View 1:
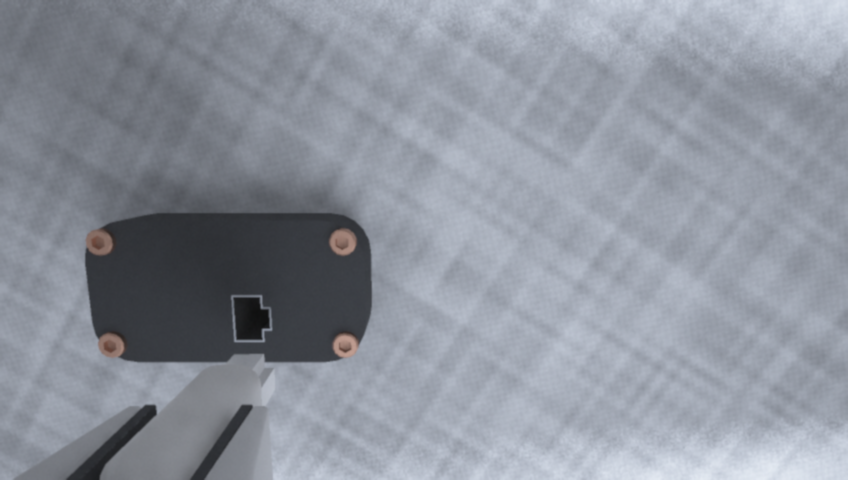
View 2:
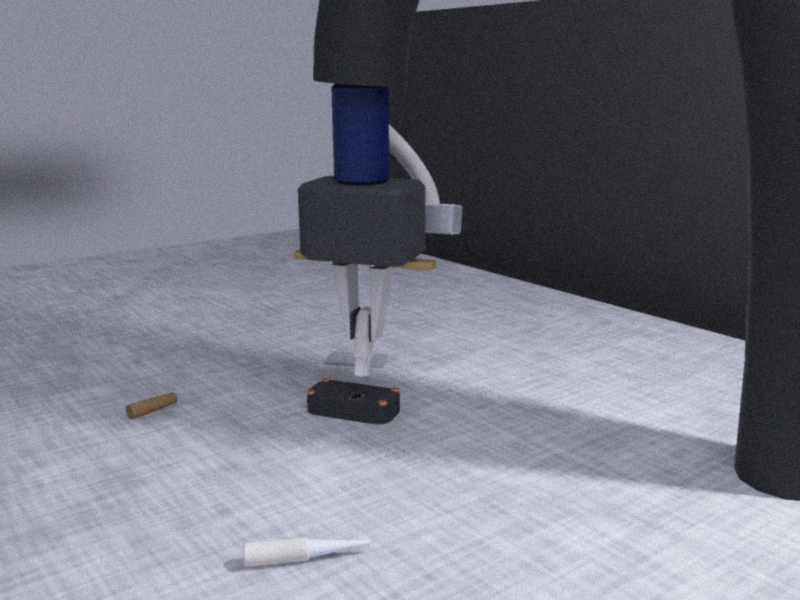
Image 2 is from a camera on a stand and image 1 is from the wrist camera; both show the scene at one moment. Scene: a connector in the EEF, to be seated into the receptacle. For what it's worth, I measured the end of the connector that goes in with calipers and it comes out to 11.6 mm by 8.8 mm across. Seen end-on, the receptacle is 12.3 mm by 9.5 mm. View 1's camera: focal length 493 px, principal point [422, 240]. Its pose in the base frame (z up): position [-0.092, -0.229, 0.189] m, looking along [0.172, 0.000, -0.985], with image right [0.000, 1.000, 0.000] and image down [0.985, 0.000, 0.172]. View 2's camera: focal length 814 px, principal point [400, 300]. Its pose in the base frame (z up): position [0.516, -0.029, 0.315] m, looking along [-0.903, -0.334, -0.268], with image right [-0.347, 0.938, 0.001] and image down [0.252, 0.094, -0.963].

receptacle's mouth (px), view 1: [248, 318]
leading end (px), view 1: [250, 378]
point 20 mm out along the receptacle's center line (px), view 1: [217, 347]
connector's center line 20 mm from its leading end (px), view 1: [221, 418]
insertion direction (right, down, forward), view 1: [0.00, -0.17, 0.99]
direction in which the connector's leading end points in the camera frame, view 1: [-0.08, -0.09, 0.99]
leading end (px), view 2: [361, 374]
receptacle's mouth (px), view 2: [355, 396]
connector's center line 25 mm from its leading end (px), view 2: [364, 344]
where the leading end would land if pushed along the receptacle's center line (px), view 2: [361, 400]
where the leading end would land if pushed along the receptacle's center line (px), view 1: [278, 341]
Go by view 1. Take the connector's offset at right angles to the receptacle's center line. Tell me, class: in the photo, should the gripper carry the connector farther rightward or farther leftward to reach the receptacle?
It should carry it farther leftward.
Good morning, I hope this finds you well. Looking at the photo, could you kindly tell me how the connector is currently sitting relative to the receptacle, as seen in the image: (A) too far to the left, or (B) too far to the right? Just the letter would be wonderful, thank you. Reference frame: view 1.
B
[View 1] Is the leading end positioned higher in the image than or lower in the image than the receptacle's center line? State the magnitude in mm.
6.5 mm lower
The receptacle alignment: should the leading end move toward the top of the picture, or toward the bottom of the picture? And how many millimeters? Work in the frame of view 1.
6.5 mm up
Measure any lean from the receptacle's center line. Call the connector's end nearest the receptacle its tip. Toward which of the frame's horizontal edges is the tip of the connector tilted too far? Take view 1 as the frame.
Toward the bottom edge
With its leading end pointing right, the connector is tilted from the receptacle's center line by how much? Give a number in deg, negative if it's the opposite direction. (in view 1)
-4
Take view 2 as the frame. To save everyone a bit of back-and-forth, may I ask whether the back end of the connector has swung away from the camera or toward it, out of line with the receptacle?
Away
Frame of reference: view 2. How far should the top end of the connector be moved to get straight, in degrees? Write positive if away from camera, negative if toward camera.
-2°
